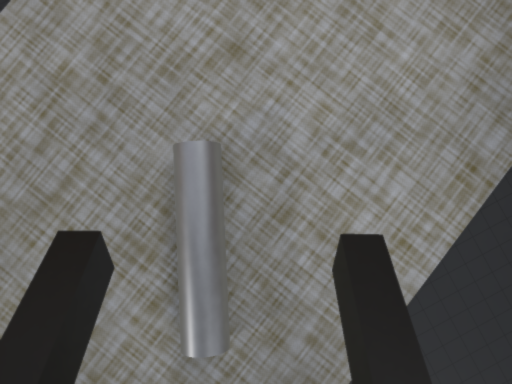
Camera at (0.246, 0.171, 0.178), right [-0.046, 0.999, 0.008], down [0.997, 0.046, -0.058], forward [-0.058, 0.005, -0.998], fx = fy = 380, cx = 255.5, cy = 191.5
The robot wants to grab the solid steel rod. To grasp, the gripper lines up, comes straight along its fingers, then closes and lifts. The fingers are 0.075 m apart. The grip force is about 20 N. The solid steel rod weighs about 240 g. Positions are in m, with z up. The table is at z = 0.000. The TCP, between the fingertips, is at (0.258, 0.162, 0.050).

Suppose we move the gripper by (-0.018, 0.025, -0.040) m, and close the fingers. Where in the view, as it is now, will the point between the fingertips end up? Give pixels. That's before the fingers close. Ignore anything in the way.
(289, 201)

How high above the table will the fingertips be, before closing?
0.011 m

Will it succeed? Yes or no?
No
